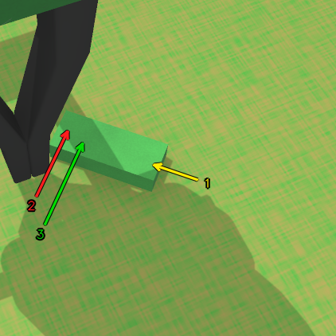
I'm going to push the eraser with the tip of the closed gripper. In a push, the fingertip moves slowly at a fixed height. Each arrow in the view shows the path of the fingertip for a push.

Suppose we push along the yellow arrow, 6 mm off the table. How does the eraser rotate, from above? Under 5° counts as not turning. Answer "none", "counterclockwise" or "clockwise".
none

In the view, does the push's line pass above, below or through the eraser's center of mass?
Through it

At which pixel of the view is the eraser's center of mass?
(108, 150)

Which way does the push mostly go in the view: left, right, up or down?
left

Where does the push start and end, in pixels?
From (197, 179) to (154, 165)
